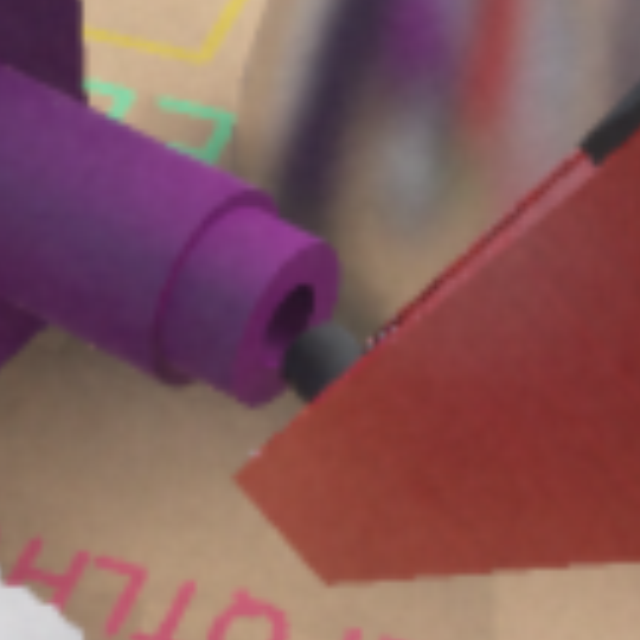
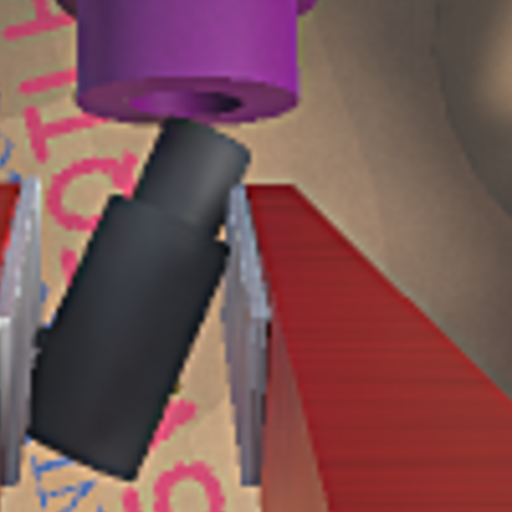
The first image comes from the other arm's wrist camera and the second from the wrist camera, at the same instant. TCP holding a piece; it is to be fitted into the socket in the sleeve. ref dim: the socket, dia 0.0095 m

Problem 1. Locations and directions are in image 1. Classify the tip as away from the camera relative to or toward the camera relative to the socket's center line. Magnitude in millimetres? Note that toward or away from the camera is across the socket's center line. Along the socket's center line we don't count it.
5 mm away
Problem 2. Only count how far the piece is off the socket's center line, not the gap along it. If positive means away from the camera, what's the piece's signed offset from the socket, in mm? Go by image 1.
+5 mm
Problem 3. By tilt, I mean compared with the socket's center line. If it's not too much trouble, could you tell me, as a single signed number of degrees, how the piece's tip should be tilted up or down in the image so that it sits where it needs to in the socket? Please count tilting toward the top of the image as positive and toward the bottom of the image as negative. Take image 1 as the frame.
-19°
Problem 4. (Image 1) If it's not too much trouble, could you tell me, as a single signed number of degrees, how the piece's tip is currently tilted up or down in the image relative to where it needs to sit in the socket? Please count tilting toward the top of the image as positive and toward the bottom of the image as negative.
+19°
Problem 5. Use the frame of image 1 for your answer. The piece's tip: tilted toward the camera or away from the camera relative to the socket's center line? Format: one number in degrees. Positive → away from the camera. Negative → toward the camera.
+15
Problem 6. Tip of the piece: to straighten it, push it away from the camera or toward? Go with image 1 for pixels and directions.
Toward
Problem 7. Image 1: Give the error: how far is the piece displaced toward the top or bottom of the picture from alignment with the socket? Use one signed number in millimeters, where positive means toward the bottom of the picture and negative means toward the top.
+1 mm
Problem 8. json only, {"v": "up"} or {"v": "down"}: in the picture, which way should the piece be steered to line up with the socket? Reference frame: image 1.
{"v": "up"}
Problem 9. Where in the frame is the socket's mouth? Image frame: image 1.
(287, 325)
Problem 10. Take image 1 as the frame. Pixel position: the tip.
(313, 352)
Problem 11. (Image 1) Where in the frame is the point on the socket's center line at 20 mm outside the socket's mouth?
(449, 408)
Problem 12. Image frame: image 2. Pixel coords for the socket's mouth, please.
(186, 104)
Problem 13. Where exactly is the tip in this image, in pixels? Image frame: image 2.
(209, 136)
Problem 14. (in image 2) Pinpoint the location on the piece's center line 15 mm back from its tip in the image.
(138, 296)
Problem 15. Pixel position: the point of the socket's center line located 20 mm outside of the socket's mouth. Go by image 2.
(188, 351)
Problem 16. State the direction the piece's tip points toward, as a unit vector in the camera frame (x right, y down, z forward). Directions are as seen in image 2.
[0.41, -0.88, 0.24]
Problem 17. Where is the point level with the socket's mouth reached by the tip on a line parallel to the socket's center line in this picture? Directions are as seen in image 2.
(209, 116)
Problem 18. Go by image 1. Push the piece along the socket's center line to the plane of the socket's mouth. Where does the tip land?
(299, 345)
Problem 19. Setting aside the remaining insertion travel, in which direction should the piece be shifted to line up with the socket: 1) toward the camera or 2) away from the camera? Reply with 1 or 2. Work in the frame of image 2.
1
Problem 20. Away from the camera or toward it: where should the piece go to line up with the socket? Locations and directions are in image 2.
Toward it
